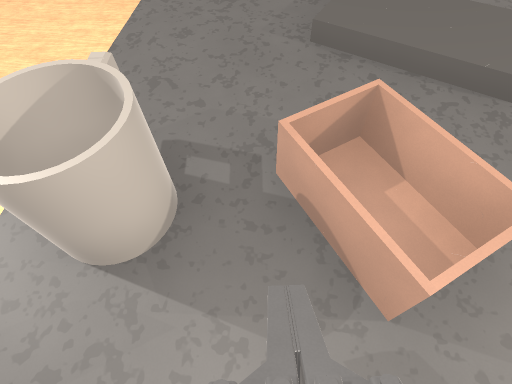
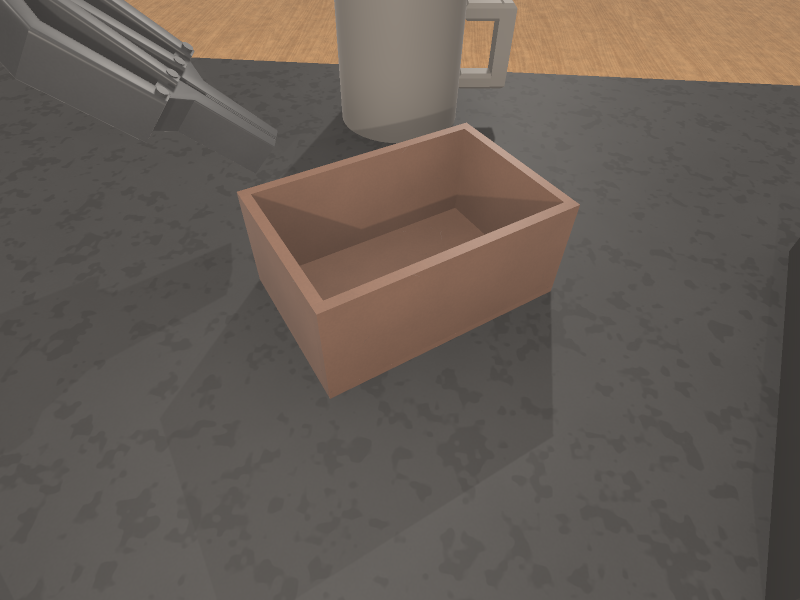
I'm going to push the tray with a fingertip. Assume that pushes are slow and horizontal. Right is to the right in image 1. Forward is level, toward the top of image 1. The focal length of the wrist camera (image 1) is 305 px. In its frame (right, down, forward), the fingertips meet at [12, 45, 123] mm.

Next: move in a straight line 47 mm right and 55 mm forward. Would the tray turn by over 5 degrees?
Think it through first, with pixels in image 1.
The push goes from [286, 303] to [374, 190].
In image 1, it goes mostly up.
The center of mass is at [380, 193]. Projected to the push's height, it's at [388, 178].
The push's line passes through the center of mass.
Pushing up, through the center of mass, slides it with almost no turn.
Answer: No.
